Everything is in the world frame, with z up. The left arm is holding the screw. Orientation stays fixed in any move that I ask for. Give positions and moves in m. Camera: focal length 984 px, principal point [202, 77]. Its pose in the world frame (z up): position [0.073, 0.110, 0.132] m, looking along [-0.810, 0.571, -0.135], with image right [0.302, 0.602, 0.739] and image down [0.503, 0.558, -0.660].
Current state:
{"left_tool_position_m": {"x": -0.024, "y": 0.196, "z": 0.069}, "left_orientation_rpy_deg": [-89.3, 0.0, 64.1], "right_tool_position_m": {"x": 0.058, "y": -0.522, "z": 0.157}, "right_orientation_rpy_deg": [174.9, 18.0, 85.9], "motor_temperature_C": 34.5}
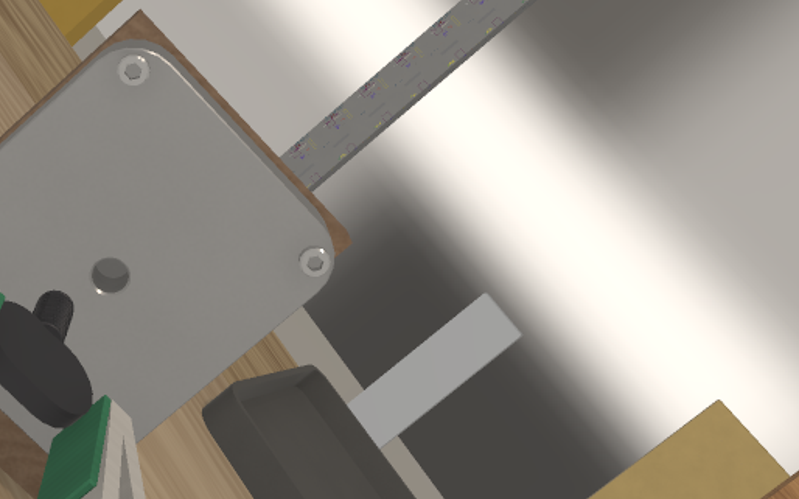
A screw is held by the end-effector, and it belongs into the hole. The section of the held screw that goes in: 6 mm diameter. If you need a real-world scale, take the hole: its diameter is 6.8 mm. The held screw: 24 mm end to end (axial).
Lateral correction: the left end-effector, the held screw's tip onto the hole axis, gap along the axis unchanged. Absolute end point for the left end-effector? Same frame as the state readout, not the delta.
{"x": -0.020, "y": 0.204, "z": 0.069}
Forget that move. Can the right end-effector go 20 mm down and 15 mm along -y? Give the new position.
{"x": 0.058, "y": -0.537, "z": 0.137}
